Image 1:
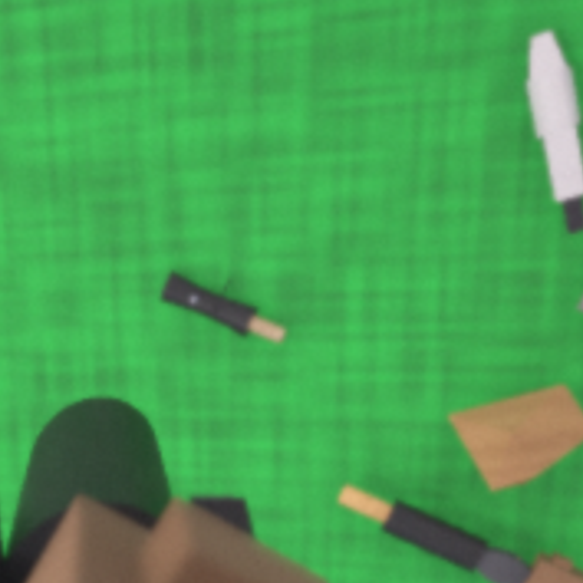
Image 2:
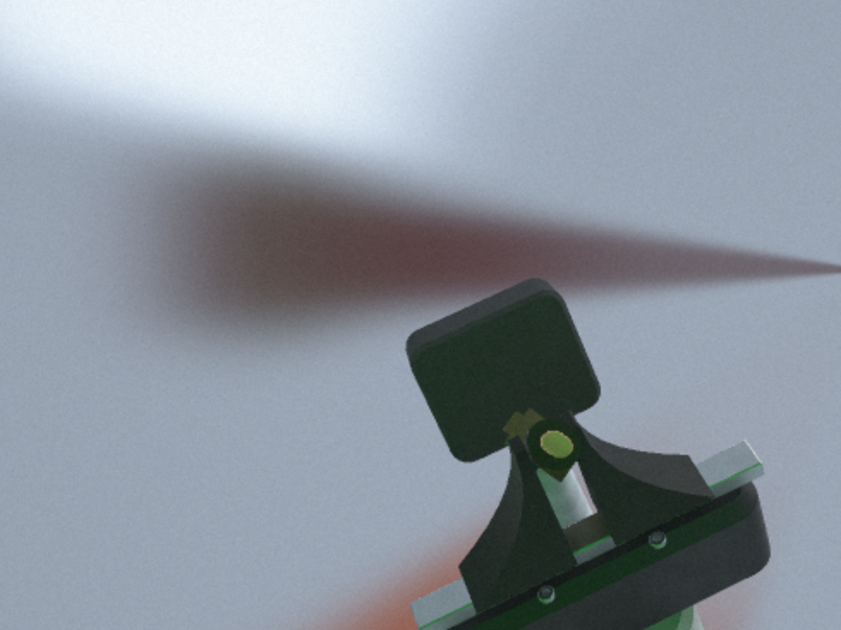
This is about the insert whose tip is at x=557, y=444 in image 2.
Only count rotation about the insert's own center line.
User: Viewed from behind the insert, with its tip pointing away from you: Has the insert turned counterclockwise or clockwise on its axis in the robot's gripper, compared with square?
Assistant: Clockwise

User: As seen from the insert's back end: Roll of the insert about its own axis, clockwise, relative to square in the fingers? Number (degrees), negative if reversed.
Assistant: 29.0

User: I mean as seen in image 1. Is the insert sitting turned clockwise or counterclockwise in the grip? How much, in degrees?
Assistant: Clockwise, 29.0 deg

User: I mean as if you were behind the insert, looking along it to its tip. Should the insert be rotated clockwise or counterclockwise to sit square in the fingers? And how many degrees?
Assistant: Counterclockwise, 29.0 deg
